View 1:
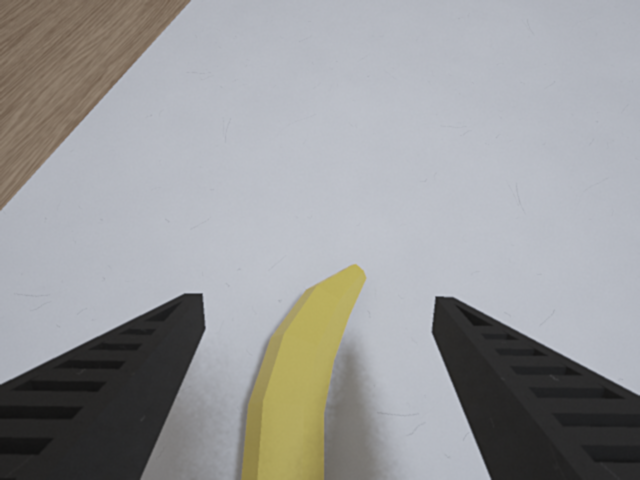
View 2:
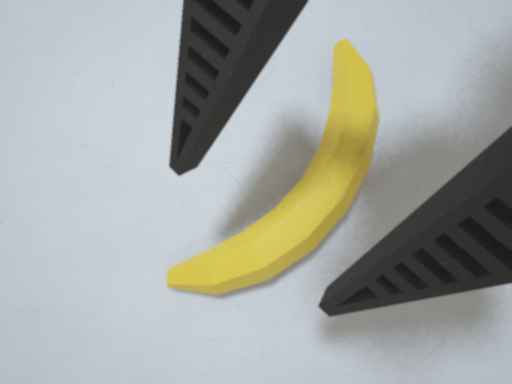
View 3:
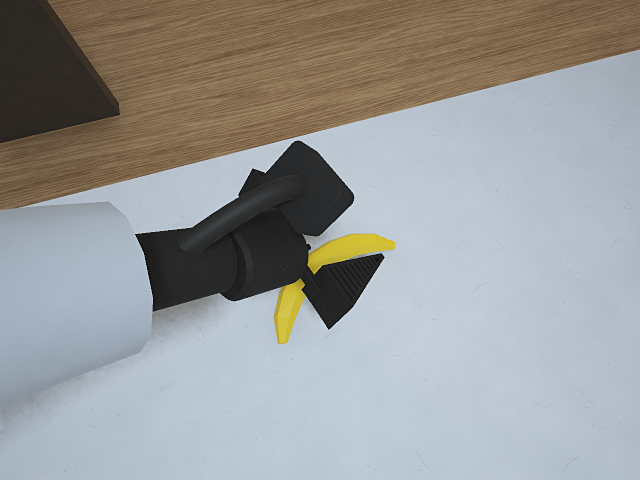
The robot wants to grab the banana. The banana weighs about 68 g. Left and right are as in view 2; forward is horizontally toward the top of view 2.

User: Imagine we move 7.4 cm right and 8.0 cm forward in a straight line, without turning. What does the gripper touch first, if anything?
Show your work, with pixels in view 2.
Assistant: Path of the gripper's tip: (253, 232) to (441, 28)
Height above the table: 6.4 cm to 6.4 cm
Nothing is in the way.
Answer: Nothing
